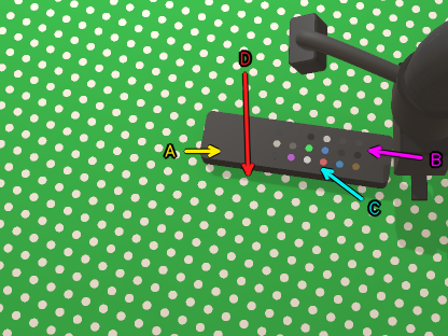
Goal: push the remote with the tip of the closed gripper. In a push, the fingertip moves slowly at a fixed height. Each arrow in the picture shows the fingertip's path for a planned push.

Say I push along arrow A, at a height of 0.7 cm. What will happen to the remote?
It slides along with almost no turn.
